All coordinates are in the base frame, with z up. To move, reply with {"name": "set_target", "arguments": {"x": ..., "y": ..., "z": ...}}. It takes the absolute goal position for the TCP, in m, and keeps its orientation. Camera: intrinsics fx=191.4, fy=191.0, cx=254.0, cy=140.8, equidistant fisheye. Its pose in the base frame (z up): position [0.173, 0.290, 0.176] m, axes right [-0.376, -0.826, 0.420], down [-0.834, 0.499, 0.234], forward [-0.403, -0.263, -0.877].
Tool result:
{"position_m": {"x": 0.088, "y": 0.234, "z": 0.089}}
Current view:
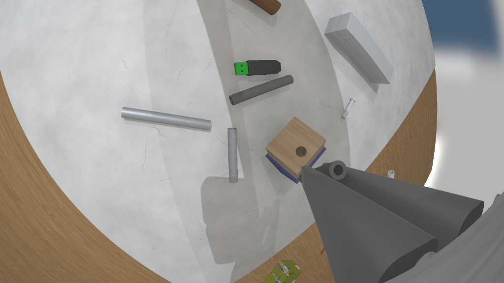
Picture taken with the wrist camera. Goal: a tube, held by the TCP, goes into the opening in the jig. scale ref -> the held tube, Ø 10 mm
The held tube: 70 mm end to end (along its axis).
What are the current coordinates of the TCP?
{"x": 0.088, "y": 0.234, "z": 0.089}
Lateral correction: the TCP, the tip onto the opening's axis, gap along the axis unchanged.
{"name": "set_target", "arguments": {"x": 0.105, "y": 0.219, "z": 0.074}}
